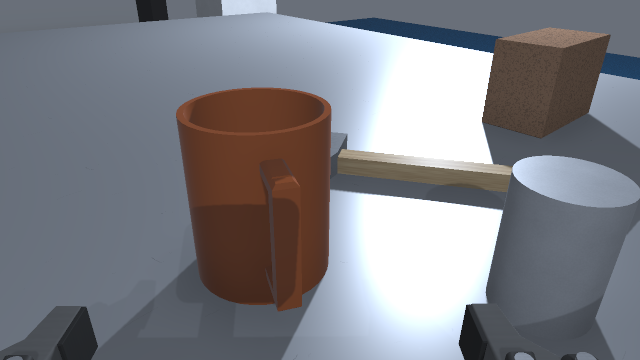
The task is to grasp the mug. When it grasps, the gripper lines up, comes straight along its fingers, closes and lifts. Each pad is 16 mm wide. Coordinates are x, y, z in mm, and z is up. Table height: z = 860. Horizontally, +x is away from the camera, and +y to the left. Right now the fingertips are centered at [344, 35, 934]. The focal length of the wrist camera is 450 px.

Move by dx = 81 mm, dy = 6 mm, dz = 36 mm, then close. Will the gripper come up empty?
Yes

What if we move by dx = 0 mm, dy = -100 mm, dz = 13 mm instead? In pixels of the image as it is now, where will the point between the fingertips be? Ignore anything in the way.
[632, 292]

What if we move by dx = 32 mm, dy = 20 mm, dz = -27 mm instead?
[236, 315]
